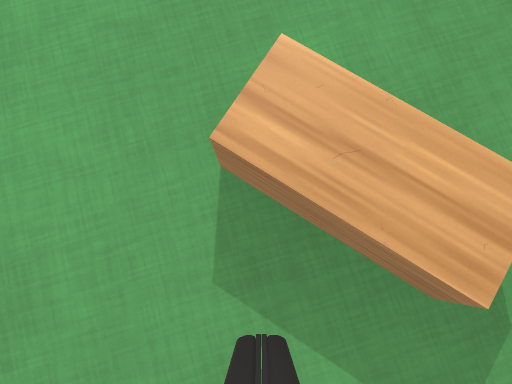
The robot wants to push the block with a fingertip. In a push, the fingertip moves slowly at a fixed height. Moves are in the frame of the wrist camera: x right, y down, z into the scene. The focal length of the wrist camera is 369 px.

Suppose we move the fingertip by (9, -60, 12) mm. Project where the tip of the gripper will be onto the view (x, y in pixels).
(289, 134)

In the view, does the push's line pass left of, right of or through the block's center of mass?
Left of it

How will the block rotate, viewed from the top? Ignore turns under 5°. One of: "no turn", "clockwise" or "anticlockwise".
clockwise

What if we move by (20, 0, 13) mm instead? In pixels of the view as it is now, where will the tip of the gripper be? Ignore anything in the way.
(325, 325)

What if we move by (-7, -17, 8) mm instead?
(237, 273)
